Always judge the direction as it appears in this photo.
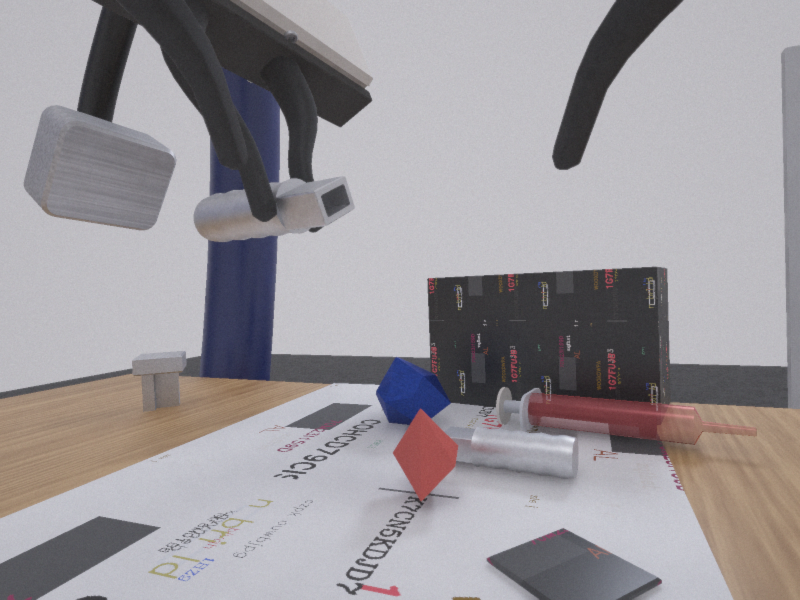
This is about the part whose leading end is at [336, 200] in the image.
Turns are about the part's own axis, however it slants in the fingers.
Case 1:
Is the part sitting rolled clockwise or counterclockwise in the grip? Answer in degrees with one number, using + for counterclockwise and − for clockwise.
30.3

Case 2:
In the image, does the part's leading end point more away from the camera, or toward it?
Toward

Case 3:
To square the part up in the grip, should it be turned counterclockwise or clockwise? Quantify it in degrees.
Clockwise, 30.3°
